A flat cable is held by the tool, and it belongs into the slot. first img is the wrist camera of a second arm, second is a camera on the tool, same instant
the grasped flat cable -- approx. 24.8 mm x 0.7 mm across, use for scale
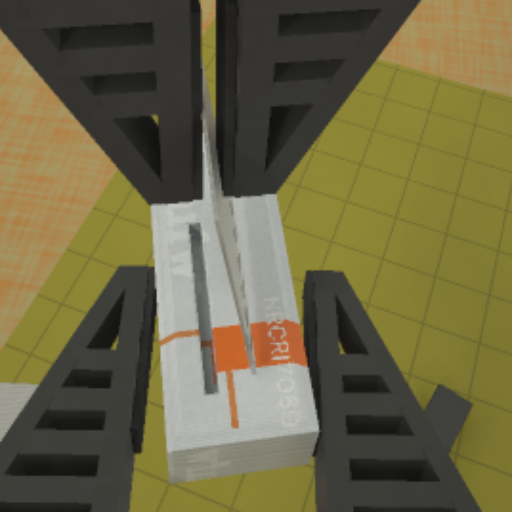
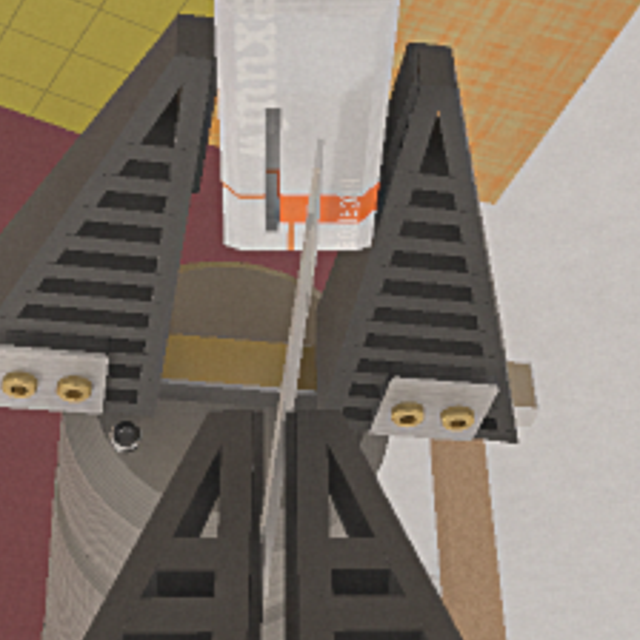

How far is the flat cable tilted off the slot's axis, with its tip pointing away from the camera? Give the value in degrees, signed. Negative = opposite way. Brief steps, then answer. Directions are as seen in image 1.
Tip at (242, 285)
30 mm back along its center line: (218, 178)
If it were straight, that would be at (252, 160)
The difference has a component of 17.5 px towards the camera
At about 7.35 px/mm, that's 17.5 / 7.35 = 2.4 mm
Its back end leans asin(2.4 / 30) = 5° that way, so its tip points away from the camera
So: 5
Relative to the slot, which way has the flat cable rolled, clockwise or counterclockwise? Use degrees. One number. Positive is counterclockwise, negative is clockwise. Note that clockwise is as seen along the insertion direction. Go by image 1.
0
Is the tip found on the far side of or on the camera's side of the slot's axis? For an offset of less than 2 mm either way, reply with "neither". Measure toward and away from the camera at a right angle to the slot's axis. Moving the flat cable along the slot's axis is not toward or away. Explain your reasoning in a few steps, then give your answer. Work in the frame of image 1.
Image 1: tip at (242, 285), slot at (202, 301)
Image 2: tip at (317, 195), slot at (272, 176)
Let g be the gap along the axis, d the offset away from image 1's camera, and s the offset to the right in image 1
s ≈ 5.4 mm
In image 1 it looks 2.0 mm out along the axis: 0.44 g + 0.9 d - 0.05 s = 2.0
In image 2 it looks 2.4 mm out along the axis: 0.81 g - 0.58 d + 0.09 s = 2.4
Solving: g = 3.1 mm, d = 1.0 mm
So: neither
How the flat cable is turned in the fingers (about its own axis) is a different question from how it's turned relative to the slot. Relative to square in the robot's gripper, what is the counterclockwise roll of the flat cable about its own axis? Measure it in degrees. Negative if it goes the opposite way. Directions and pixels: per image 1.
0
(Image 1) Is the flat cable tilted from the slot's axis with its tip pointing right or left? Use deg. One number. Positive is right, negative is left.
7
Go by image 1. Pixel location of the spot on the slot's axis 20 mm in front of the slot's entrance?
(203, 227)
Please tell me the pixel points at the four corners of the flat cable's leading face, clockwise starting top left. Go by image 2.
(317, 140), (323, 141), (317, 245), (312, 244)
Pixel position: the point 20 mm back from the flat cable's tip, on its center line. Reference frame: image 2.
(295, 346)
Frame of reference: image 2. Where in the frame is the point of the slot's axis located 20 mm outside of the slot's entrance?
(270, 319)
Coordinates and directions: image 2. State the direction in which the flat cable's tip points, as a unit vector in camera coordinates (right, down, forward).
[0.12, -0.79, 0.61]
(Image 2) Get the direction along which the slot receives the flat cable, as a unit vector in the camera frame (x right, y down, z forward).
[-0.02, -0.76, 0.65]
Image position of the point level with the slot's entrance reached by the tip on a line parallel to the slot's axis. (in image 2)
(317, 175)
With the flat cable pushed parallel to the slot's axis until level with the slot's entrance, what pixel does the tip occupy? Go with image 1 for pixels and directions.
(241, 295)
